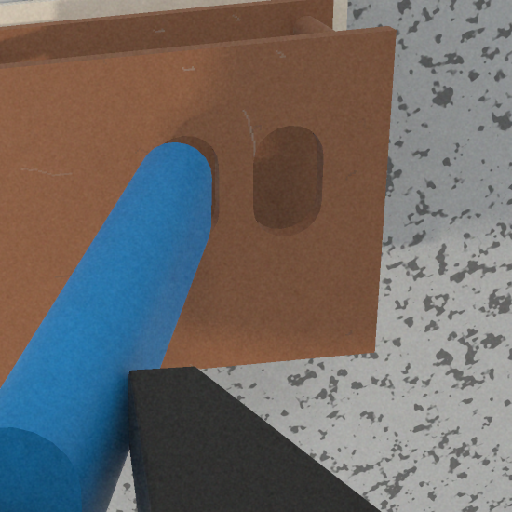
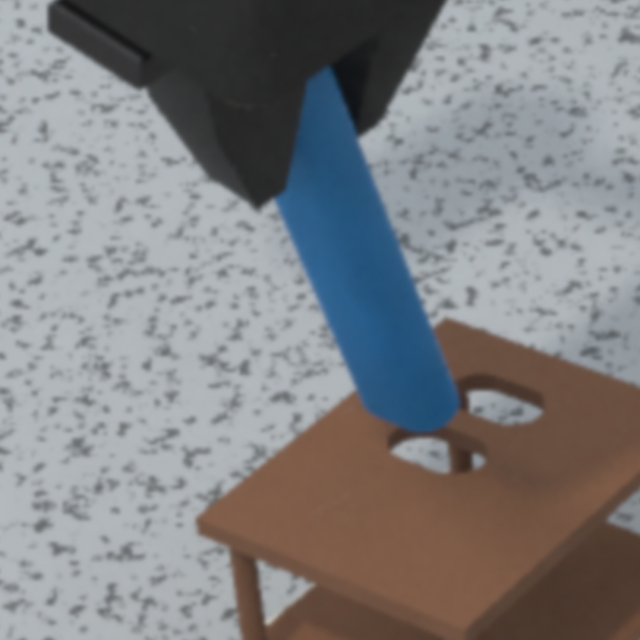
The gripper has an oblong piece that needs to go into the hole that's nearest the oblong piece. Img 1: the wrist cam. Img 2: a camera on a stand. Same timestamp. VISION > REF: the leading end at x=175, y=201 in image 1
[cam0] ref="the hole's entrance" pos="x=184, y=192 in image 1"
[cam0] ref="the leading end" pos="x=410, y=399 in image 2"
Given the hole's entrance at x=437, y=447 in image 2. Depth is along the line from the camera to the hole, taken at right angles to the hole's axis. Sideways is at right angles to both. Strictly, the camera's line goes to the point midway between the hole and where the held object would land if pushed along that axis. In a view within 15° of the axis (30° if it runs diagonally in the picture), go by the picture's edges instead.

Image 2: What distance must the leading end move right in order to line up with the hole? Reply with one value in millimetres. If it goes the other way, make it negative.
4.4
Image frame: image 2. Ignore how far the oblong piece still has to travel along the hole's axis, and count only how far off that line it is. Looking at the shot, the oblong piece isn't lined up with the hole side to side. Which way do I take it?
Right
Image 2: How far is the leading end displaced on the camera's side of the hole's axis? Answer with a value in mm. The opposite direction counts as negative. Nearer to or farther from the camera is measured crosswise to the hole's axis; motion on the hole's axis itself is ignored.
0.8
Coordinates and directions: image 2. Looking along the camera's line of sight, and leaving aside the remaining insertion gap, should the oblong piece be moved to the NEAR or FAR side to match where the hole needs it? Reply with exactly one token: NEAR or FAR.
FAR
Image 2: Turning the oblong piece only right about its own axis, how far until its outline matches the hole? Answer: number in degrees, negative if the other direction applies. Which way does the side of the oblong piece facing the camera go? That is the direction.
2
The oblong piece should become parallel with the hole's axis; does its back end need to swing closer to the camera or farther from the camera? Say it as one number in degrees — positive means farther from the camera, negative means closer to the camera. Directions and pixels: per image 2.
14
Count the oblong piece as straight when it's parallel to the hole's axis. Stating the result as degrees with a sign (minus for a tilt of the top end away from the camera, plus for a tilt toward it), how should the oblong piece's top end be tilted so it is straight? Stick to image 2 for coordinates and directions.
-14°
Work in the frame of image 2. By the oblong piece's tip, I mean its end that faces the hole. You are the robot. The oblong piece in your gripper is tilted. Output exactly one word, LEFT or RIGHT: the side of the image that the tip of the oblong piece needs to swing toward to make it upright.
LEFT
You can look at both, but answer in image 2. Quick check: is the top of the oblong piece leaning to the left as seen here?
Yes.
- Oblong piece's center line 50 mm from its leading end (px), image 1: x=109, y=337
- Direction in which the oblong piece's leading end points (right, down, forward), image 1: [0.28, -0.45, 0.85]
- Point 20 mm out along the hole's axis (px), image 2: x=430, y=358
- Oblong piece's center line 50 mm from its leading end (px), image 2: x=334, y=216
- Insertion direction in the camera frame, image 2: [0.06, 0.74, 0.67]
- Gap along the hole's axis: 11.9 mm
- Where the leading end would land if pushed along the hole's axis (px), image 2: x=414, y=451
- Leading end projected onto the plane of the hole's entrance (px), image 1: x=164, y=179
